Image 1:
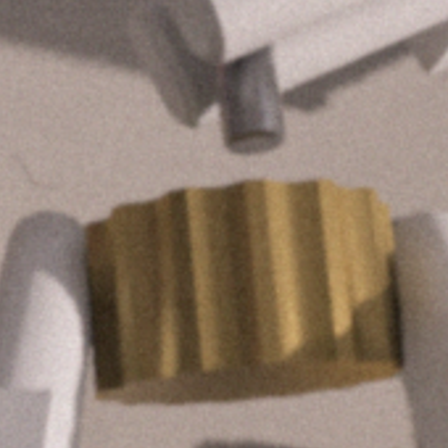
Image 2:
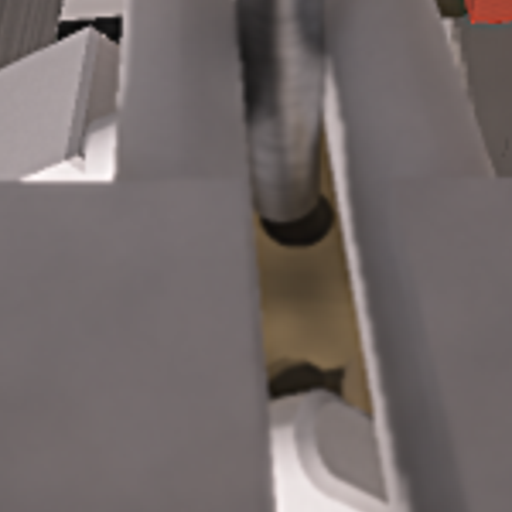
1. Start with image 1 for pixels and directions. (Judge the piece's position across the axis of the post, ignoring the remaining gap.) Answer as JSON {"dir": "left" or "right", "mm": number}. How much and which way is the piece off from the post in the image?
{"dir": "left", "mm": 3.3}

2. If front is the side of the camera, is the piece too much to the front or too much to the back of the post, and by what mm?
Too much to the back, 0.7 mm.

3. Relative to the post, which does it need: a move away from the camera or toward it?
toward
